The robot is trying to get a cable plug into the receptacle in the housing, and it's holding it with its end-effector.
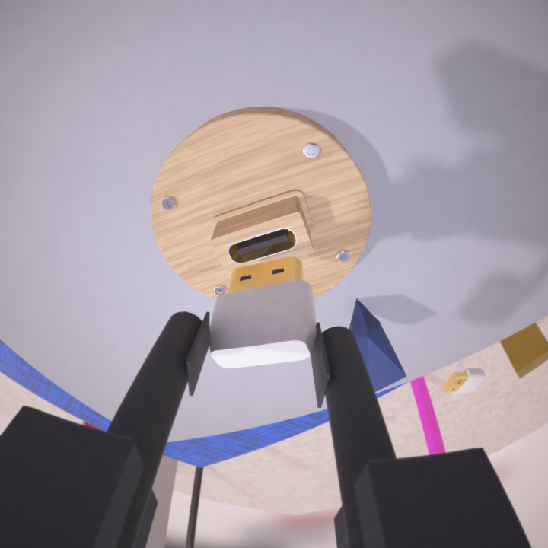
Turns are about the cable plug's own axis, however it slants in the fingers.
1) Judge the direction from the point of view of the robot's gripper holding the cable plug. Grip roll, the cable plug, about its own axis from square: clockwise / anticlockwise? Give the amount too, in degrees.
23° anticlockwise
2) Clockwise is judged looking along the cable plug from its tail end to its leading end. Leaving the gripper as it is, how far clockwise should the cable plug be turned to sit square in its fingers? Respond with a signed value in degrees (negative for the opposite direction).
23
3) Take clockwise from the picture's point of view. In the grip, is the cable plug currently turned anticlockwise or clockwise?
Anticlockwise
